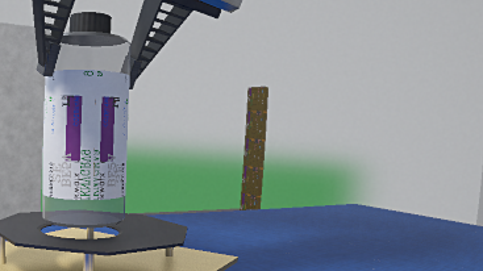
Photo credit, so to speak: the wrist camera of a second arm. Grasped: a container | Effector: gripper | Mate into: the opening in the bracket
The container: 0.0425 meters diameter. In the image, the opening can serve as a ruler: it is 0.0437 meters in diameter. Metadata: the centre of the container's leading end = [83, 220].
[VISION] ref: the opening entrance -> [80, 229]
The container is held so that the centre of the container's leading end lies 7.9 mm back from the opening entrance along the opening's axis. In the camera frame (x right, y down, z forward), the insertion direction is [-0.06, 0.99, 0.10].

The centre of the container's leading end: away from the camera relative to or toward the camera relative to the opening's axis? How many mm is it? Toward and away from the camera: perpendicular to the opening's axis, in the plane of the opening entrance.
Can't tell exactly from this view: somewhere between 28.0 mm toward and 13.0 mm toward. A closer look or another angle would help.

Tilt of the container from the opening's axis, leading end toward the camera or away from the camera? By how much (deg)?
away, 1°

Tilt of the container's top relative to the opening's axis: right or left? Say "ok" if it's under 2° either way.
ok

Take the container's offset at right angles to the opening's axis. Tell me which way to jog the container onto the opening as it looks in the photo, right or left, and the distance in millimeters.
Left, 1.9 millimeters

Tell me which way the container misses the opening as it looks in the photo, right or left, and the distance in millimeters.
Right, 1.9 millimeters
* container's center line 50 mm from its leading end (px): [85, 122]
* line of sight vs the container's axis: 78°
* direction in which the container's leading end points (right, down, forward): [-0.04, 0.99, 0.13]
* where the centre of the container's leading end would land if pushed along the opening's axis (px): [83, 235]
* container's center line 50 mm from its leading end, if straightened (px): [88, 122]
